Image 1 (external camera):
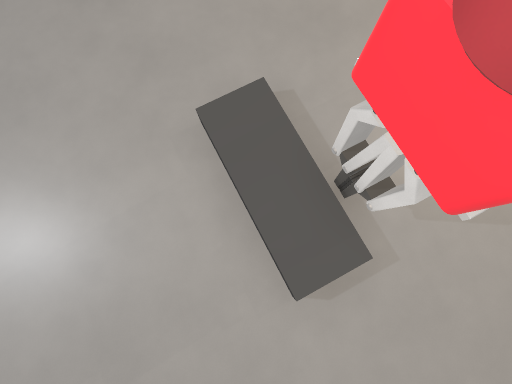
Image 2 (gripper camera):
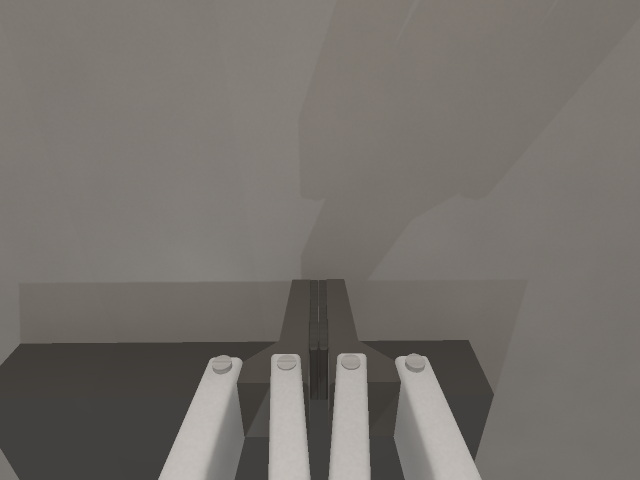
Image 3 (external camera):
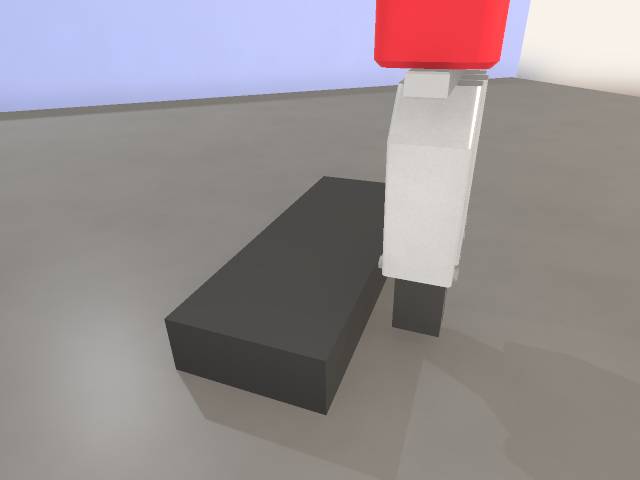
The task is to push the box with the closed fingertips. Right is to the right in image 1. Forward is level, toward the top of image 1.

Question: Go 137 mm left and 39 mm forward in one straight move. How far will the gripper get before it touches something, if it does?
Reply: About 16 mm
